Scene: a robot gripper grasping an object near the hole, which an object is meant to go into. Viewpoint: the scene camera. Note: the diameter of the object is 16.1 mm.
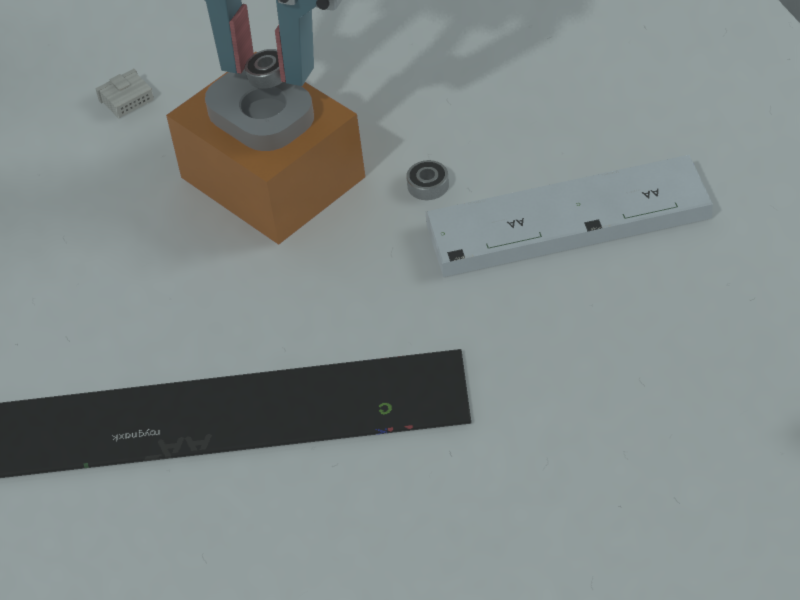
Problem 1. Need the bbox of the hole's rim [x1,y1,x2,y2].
[240, 86, 285, 117]

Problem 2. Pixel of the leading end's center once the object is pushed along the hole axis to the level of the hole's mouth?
[271, 83]

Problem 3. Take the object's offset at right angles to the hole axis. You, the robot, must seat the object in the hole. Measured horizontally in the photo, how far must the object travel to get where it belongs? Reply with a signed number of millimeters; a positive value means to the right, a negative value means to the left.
-4.2 mm

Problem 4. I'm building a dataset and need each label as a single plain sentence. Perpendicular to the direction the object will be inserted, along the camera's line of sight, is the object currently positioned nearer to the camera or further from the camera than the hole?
It is positioned further from the camera.

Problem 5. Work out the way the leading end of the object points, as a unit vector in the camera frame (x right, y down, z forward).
[0.22, 0.68, 0.70]

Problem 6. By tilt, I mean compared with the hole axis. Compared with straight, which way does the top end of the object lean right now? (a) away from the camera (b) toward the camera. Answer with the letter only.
a

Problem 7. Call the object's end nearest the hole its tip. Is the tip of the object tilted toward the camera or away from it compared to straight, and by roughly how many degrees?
Toward the camera, 4°

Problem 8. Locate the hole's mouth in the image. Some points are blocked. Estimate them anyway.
[263, 102]

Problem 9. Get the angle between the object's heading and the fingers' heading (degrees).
9°

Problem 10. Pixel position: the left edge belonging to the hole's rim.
[240, 106]

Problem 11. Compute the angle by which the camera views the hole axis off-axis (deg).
48°

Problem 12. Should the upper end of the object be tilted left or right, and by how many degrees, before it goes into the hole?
Right, 7 degrees

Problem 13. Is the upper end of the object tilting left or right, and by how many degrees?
Left, 7 degrees

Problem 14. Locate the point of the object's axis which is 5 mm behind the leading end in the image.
[265, 64]

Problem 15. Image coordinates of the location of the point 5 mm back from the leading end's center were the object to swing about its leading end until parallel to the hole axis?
[267, 64]
